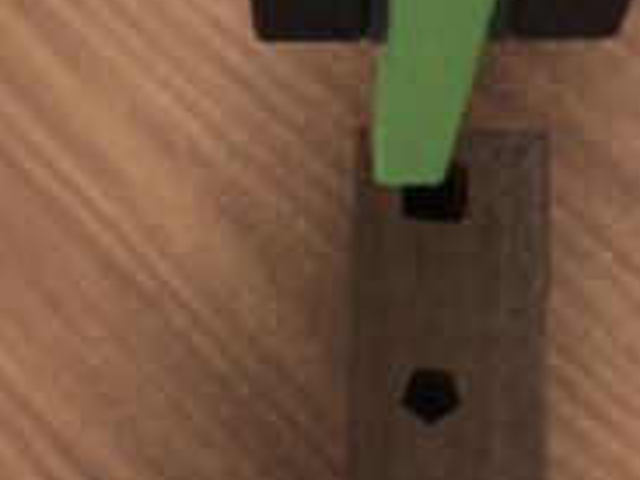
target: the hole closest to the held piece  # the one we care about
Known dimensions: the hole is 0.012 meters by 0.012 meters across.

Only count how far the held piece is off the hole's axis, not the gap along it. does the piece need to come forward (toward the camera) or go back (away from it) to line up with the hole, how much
back, 1.5 mm

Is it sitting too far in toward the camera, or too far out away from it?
Too far in toward the camera

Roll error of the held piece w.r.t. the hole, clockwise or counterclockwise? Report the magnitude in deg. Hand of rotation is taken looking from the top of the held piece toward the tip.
counterclockwise, 3°

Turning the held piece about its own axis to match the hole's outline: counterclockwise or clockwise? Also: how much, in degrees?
clockwise, 3°

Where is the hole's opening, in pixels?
(435, 189)

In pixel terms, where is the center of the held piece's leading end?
(408, 151)

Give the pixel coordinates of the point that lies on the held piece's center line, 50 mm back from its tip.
(430, 28)

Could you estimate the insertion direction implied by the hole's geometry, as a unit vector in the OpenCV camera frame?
[-0.01, 0.19, 0.98]

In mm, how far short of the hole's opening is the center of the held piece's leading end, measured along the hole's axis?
24.0 mm

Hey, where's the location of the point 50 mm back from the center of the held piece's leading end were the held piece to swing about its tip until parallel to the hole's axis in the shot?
(430, 28)
